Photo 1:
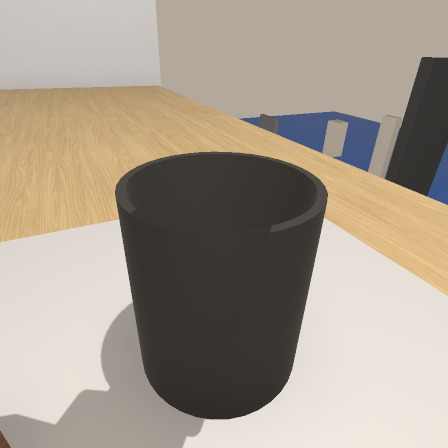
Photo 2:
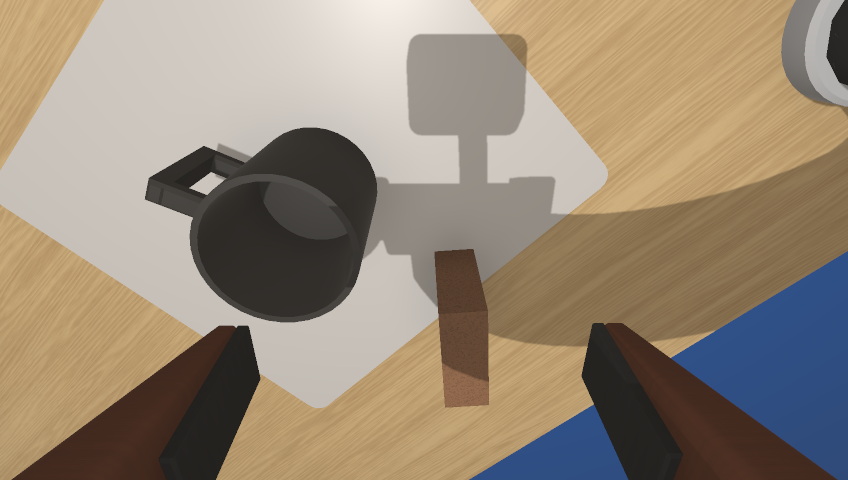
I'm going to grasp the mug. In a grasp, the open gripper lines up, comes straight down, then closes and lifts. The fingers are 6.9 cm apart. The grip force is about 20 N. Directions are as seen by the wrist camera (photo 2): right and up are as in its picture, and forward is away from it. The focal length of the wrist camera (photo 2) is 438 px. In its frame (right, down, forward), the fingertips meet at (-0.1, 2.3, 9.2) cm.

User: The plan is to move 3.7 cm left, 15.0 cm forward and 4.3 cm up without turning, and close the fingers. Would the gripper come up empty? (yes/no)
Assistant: no

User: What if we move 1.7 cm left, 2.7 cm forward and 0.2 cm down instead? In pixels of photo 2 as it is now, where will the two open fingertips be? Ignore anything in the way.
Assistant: (233, 333) and (487, 331)

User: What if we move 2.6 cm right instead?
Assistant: (382, 352) and (711, 349)
